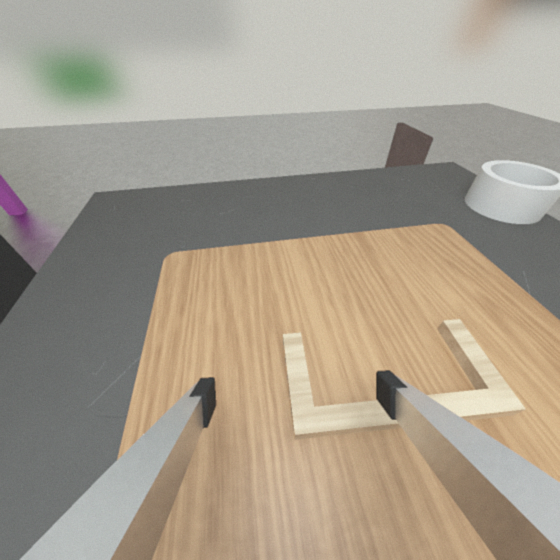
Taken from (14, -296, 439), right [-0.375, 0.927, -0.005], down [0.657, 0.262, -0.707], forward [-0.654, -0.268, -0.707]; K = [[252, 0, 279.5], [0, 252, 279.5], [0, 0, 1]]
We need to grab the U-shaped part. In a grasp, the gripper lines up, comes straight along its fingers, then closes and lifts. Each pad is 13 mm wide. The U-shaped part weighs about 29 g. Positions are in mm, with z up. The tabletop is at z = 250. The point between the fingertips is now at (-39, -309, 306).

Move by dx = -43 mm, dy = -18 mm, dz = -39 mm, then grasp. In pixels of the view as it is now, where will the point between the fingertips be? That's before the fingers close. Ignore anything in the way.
(290, 346)

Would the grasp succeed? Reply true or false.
true

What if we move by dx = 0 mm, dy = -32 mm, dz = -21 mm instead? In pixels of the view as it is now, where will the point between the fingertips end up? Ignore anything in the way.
(245, 382)

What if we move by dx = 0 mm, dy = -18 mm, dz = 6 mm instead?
(264, 370)

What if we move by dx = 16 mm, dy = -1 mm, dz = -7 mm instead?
(282, 422)

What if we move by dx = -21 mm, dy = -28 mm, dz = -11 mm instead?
(265, 348)

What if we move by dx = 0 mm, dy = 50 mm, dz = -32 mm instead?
(377, 444)

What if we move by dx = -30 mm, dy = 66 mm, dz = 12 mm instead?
(441, 371)
